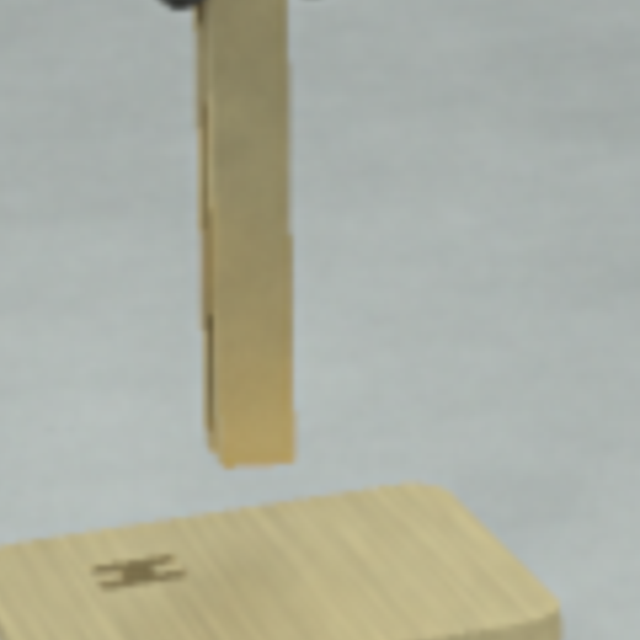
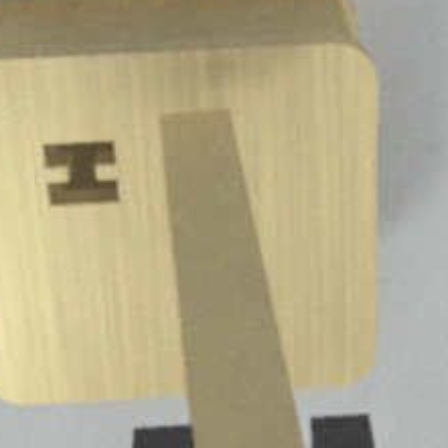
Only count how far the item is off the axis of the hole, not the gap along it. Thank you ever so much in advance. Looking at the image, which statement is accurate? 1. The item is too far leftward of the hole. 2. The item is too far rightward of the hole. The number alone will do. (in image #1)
2
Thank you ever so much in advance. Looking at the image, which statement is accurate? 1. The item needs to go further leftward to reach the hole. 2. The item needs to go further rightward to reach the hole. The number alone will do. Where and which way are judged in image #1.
1
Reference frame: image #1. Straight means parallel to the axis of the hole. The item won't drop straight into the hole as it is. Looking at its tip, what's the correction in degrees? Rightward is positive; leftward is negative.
+5°
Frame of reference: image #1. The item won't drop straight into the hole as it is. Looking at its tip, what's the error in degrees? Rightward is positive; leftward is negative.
-5°
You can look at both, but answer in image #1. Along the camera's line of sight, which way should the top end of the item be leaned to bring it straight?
Away from the camera
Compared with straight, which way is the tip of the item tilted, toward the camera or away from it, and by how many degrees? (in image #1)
Away from the camera, 2°
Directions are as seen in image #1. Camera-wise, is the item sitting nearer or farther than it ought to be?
farther
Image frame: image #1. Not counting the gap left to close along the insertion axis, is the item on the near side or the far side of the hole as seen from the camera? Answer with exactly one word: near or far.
far
